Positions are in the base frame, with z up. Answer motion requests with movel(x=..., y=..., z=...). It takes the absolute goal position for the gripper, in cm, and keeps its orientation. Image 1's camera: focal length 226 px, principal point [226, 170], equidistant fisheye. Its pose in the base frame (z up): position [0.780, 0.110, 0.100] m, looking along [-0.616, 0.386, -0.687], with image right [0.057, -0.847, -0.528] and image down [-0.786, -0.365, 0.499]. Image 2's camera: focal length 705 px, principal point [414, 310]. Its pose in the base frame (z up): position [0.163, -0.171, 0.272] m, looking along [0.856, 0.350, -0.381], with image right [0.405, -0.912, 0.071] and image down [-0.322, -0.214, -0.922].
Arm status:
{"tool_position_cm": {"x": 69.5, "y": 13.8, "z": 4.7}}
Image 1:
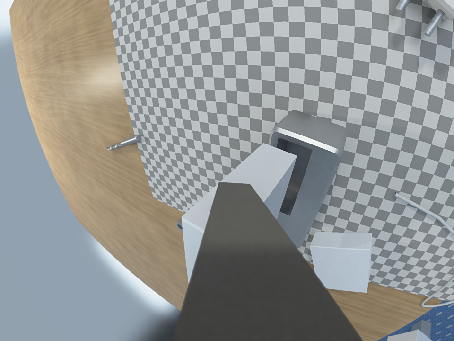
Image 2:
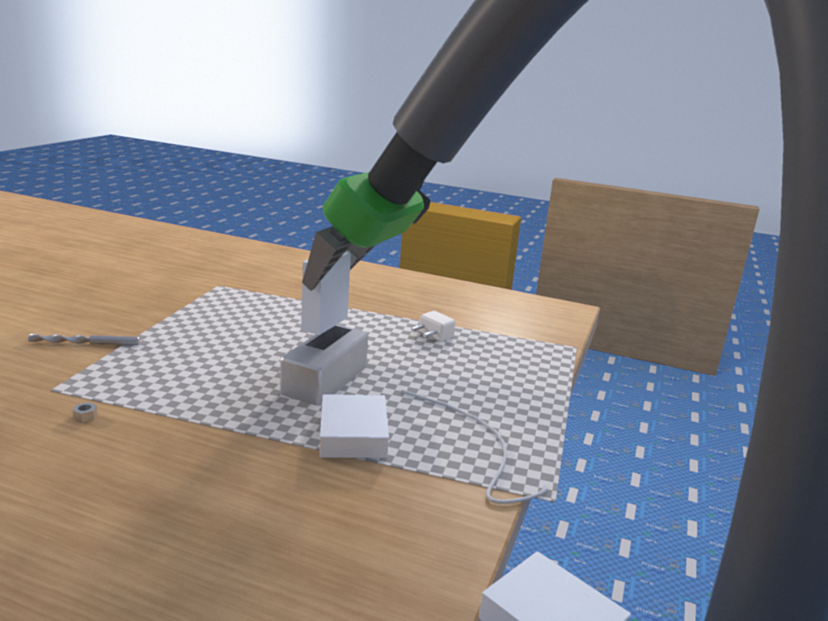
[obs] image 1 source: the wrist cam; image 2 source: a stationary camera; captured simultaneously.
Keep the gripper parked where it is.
movel(x=69.5, y=13.8, z=4.7)
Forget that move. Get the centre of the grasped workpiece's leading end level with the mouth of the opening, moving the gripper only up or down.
movel(x=69.5, y=13.8, z=3.5)
